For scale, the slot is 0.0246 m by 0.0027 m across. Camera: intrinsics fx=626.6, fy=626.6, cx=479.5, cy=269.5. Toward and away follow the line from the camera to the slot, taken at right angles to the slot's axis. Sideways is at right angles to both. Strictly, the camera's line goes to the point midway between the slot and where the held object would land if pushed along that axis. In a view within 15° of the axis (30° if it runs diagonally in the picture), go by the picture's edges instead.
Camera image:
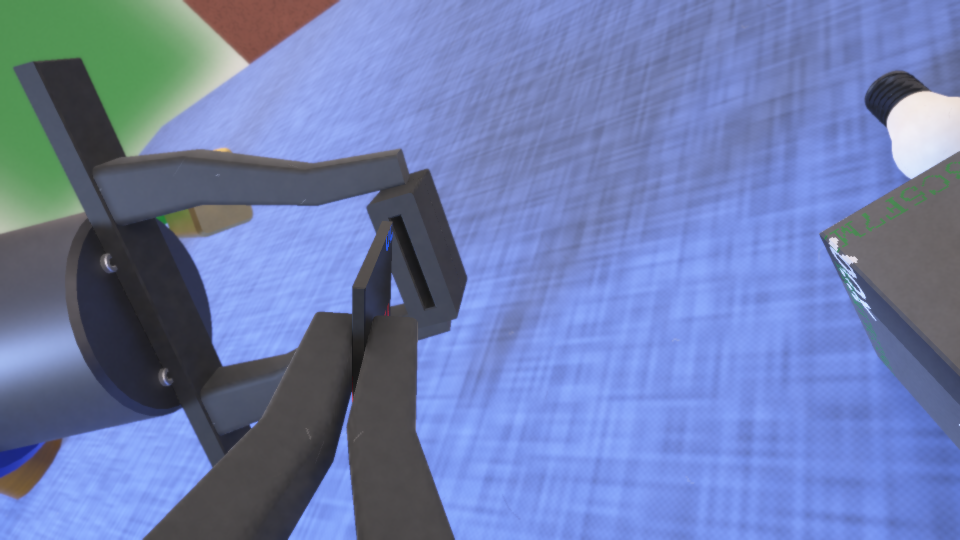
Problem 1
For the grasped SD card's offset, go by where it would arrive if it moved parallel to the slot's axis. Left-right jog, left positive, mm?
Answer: -4.0 mm

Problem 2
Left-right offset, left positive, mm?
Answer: 4.0 mm

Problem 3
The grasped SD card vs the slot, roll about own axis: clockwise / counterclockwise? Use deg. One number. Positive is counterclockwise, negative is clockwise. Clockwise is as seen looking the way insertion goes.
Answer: -22

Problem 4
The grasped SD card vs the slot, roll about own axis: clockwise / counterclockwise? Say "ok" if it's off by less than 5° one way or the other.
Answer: clockwise

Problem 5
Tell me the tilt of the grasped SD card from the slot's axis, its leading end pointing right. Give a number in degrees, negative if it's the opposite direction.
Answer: -4

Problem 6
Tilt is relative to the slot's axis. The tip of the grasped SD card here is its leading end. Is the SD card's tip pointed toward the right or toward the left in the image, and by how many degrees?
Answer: Toward the left, 4°

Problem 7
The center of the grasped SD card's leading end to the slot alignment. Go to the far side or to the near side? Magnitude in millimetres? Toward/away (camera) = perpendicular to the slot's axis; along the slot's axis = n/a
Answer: far side, 4.6 mm

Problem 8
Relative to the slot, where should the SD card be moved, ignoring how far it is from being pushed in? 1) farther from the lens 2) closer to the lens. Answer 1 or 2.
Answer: 1

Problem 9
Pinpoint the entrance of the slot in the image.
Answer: (413,263)

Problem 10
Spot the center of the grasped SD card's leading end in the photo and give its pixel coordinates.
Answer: (386,275)

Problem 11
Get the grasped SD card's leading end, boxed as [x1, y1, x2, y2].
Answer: [380, 220, 392, 327]

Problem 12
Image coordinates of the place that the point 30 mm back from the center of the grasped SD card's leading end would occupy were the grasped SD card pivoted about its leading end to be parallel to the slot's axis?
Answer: (345,348)

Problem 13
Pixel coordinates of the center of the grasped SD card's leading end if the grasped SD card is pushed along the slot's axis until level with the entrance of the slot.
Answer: (406,240)
